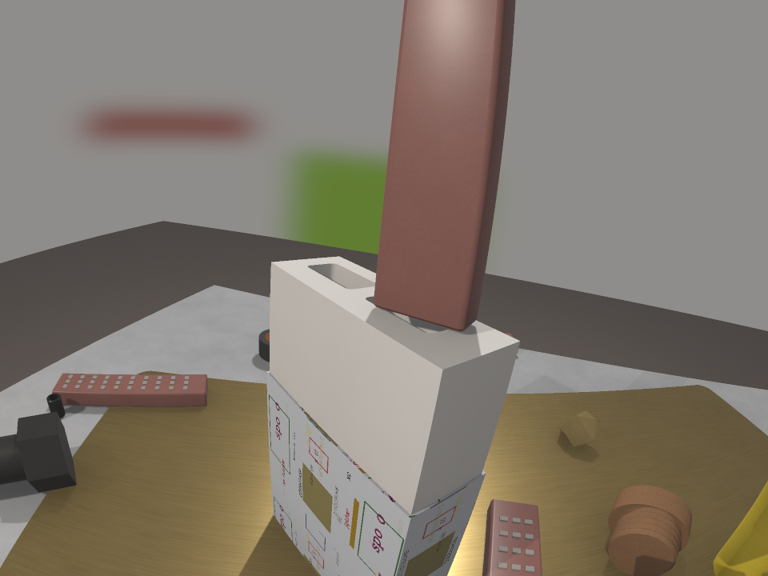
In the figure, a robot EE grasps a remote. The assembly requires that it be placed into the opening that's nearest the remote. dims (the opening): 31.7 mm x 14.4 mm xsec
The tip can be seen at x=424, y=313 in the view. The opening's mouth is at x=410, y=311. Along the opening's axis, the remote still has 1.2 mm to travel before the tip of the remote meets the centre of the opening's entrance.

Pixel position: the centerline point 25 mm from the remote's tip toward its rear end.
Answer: x=435, y=234
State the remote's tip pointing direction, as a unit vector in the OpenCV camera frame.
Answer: [-0.10, 0.95, 0.29]
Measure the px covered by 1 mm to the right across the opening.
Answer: 3.1
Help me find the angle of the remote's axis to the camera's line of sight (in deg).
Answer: 70
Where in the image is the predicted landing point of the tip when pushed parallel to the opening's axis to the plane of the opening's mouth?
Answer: x=423, y=316
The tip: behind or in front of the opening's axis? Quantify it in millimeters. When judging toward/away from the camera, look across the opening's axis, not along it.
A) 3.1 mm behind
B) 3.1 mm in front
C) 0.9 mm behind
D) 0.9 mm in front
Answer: B
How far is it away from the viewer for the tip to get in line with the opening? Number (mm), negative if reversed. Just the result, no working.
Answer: 3.1
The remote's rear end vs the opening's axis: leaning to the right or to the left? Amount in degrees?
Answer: 1 degree left
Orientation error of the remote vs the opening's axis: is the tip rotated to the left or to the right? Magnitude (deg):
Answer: 1 degree right
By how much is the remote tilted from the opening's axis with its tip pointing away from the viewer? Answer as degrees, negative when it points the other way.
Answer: -1
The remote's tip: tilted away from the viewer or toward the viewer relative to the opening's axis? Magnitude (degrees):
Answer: 1 degree toward
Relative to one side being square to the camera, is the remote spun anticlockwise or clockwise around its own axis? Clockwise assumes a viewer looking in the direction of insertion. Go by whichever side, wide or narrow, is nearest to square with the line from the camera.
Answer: Clockwise
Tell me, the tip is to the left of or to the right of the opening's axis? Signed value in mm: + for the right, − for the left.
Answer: 4.6
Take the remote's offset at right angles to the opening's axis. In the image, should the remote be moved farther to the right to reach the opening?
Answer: No
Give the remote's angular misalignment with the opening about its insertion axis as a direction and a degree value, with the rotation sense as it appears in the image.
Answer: anticlockwise 21 deg
